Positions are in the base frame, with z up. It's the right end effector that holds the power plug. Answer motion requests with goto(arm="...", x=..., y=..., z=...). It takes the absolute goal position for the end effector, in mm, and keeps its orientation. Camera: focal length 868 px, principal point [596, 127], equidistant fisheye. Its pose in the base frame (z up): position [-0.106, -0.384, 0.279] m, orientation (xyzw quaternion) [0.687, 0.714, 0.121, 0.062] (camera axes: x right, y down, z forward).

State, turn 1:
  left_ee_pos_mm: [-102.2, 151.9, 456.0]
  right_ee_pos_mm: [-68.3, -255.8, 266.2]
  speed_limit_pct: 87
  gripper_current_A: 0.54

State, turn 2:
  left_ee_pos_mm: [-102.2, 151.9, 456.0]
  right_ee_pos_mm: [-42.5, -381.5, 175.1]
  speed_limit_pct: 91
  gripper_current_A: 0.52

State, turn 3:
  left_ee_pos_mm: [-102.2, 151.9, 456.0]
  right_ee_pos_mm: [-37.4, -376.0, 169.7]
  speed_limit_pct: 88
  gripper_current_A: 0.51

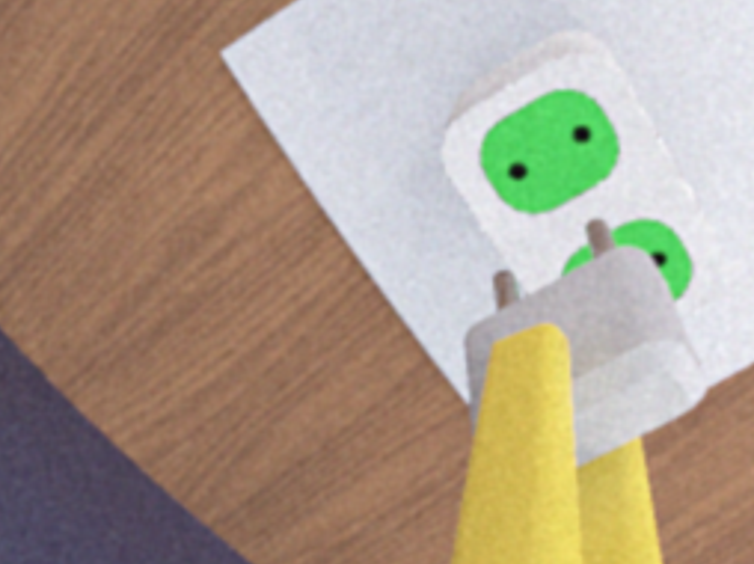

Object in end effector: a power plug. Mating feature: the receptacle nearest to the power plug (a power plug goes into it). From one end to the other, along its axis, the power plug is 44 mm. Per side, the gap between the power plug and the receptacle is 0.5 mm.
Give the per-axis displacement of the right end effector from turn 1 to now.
[30.9, -120.2, -96.5]
